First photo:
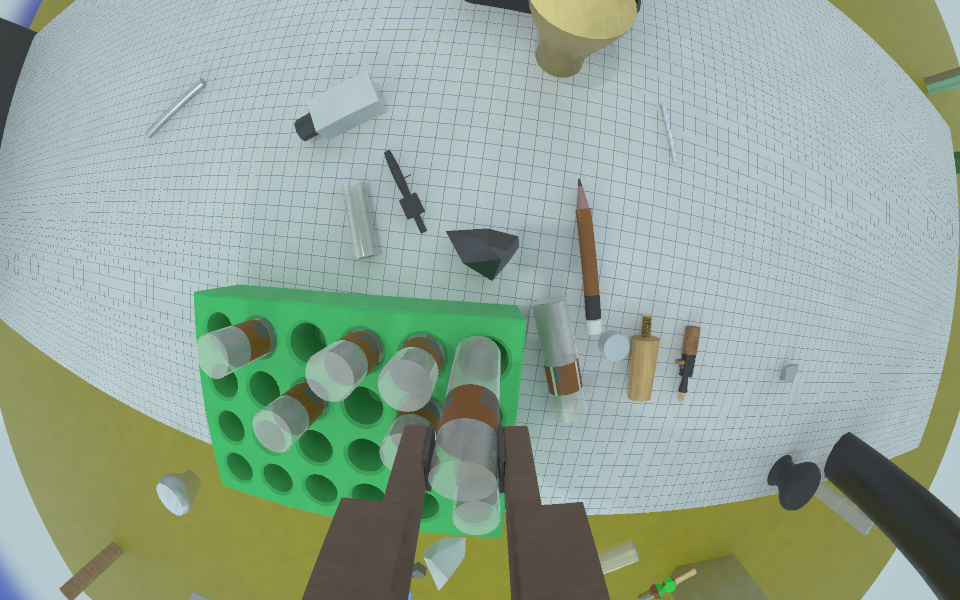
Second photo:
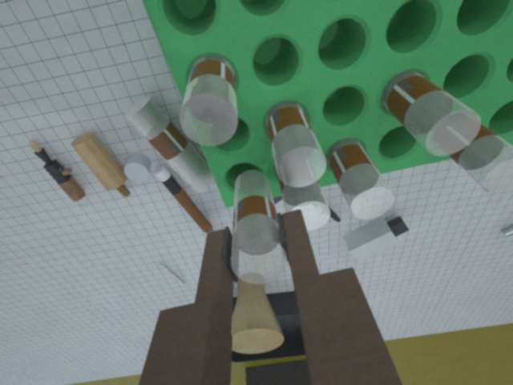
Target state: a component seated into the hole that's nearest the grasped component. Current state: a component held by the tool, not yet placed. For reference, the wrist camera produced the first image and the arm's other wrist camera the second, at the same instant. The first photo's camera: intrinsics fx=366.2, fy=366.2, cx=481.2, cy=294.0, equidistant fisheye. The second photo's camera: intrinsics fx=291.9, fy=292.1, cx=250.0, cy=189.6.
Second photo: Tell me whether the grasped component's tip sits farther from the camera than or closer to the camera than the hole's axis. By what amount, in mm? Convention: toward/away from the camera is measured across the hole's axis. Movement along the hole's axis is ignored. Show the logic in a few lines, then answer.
The second photo: tip at (252, 185), hole at (244, 179)
The first photo: tip at (478, 354), hole at (486, 361)
Let g be the gap along the axis, d the offset away from the second photo's camera, and s the offset to the right in the second photo
s ≈ 5.2 mm
In the second photo it looks 4.9 mm out along the axis: 0.62 g + 0.79 d - 0.02 s = 4.9
In the first photo it looks -3.9 mm out along the axis: 0.29 g - 0.92 d - 0.25 s = -3.9
Solving: g = 3.2 mm, d = 3.8 mm
Answer: farther, 3.8 mm
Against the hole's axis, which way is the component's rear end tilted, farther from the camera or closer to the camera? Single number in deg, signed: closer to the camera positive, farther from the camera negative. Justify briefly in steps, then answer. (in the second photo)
Tip at (252, 185)
50 mm back along its center line: (255, 221)
If it were straight, that would be at (258, 242)
The difference has a component of 17.7 px closer to the camera
At about 1.22 px/mm, that's 17.7 / 1.22 = 14.5 mm
Its rear end leans asin(14.5 / 50) = 17° that way, so its tip points farther from the camera
Answer: 17
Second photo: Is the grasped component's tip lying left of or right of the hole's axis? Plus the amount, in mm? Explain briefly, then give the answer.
Tip at (252, 185), hole at (244, 179)
Gap along the axis ≈ 3.2 mm
Pushed straight in, it lands at (251, 182)
Its miss has a component of 7.5 px right
Scale that way ≈ 1.44 px/mm
Offset = 7.5 / 1.44 = 5.2 mm
Answer: right, 5.2 mm
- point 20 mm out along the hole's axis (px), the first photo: (486, 373)
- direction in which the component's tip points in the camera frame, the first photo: [0.06, -0.39, 0.92]
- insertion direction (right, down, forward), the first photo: [0.00, -0.11, 0.99]
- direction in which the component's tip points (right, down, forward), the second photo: [-0.03, -0.40, 0.92]
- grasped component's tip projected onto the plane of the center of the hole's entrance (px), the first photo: (478, 352)
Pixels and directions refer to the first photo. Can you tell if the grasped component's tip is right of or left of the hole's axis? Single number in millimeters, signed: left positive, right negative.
4.2
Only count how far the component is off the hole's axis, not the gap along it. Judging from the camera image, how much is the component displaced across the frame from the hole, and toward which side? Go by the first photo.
4.2 mm toward the left
